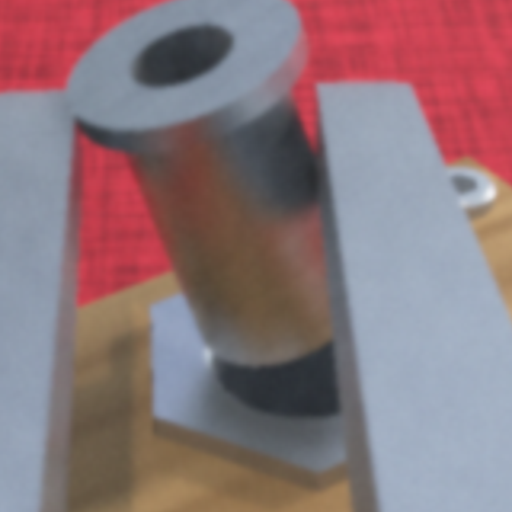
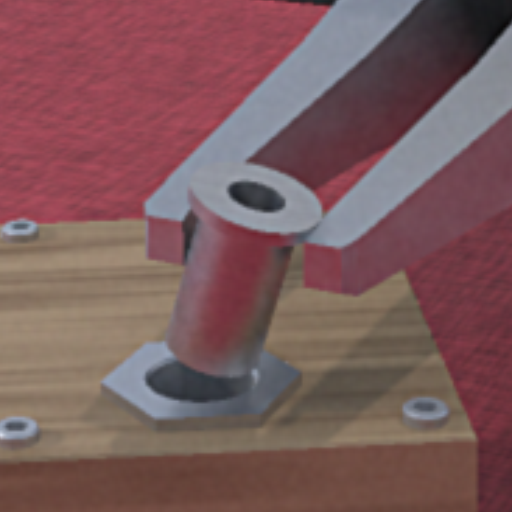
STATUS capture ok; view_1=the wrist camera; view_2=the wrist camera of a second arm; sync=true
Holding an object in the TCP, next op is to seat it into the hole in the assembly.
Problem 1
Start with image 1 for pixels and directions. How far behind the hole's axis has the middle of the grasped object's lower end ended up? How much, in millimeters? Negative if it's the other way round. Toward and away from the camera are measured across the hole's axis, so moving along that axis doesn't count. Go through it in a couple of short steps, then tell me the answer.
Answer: Image 1: tip at [280, 307], hole at [302, 353]
Image 2: tip at [212, 348], hole at [201, 376]
Let g be the gap along the axis, d the offset away from image 1's camera, and s the offset to the right in image 1
s ≈ -1.7 mm
In image 1 it looks 3.3 mm out along the axis: 0.78 g + 0.63 d = 3.3
In image 2 it looks 3.7 mm out along the axis: 0.9 g - 0.37 d + 0.22 s = 3.7
Solving: g = 4.4 mm, d = -0.2 mm
Answer: -0.2
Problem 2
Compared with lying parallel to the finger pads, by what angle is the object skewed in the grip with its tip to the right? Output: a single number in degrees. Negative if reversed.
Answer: +17
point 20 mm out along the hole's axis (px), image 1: [304, 131]
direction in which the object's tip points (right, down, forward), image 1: [0.34, 0.81, 0.47]
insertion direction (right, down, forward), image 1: [0.05, 0.86, 0.51]
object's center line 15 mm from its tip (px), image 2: [240, 250]
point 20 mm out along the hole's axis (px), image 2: [197, 234]
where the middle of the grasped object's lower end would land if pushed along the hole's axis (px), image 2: [213, 379]
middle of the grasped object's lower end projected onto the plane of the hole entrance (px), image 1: [280, 354]
